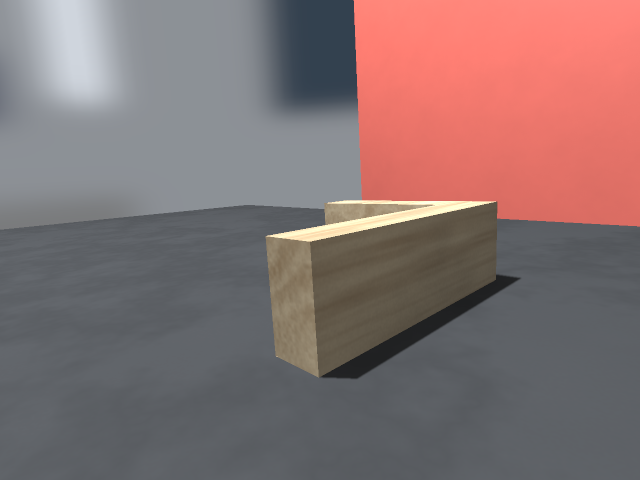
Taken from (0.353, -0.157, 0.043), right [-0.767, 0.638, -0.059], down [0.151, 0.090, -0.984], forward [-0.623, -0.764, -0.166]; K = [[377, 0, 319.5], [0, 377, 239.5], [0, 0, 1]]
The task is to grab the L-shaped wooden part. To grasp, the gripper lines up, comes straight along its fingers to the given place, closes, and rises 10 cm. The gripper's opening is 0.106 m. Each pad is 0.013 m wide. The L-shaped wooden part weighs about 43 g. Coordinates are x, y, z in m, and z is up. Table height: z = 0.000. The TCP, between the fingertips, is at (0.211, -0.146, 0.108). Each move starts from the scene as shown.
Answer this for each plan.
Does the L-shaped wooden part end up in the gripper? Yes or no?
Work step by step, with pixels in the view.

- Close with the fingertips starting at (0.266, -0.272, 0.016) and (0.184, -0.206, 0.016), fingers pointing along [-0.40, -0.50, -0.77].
Open fingertips: (305, 247) and (575, 230)
Their height above the table: 0.016 m
Way in: clear.
The fingers overlap it by 0.023 m from their tips.
Width at the pads: 0.038 m
Once gripped, the pads press on it about 25° from head-on.
Weight: about 43 g
Center of mass: (397, 249)
The pads can hold that.
Answer: Yes

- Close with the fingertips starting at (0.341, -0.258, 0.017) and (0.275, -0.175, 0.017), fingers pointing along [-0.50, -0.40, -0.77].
Open fingertips: (90, 302) and (600, 309)
Their height above the table: 0.017 m
Way in: clear.
The fingers overlap it by 0.005 m from their tips.
They only catch its edge, so the first finger pushes it aside.
Answer: No

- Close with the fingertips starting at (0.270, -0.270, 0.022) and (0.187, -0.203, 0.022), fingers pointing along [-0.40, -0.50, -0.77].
Open fingertips: (301, 235) and (581, 218)
Their height above the table: 0.022 m
Way in: clear.
The fingers overlap it by 0.016 m from their tips.
Width at the pads: 0.038 m
Once gripped, the pads press on it about 25° from head-on.
Weight: about 43 g
Center of mass: (397, 249)
The pads can hold that.
Answer: Yes
